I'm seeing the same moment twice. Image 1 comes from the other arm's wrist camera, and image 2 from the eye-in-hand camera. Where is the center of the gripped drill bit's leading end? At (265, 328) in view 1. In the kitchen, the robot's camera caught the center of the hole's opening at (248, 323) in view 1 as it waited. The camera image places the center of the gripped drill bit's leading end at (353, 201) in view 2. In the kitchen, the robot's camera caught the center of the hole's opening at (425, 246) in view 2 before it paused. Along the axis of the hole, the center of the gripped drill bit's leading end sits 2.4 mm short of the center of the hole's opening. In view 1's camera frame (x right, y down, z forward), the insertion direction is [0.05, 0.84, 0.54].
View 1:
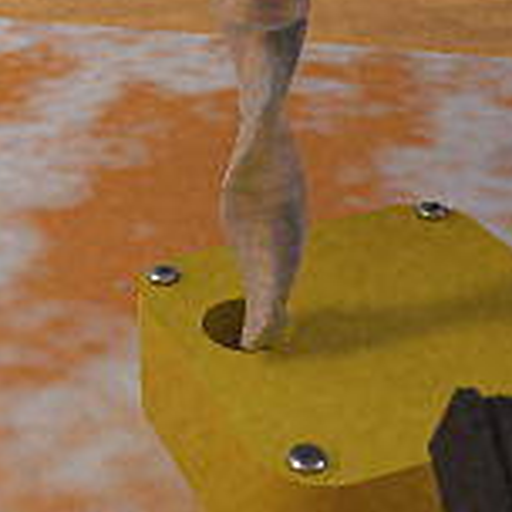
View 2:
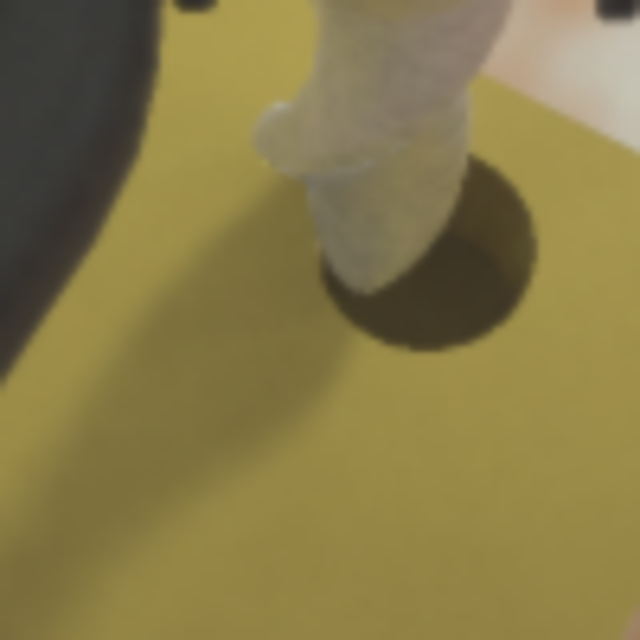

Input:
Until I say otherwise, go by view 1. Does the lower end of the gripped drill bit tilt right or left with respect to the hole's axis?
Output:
right
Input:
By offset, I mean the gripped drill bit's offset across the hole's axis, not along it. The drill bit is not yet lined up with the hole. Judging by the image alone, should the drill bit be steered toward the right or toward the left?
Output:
Toward the left
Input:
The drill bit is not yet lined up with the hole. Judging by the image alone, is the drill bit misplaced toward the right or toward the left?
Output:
Toward the right
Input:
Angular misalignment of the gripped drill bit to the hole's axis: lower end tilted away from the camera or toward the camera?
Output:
toward
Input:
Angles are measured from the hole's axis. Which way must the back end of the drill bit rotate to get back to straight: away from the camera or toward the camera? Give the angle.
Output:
Toward the camera, 2°
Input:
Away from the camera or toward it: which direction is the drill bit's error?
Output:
Toward the camera.
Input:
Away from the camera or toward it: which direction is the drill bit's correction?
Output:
Away from the camera.
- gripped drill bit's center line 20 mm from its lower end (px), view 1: (263, 205)
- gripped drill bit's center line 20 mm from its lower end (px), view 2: (365, 100)
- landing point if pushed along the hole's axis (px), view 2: (354, 212)
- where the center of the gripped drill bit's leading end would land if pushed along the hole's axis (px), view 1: (264, 341)
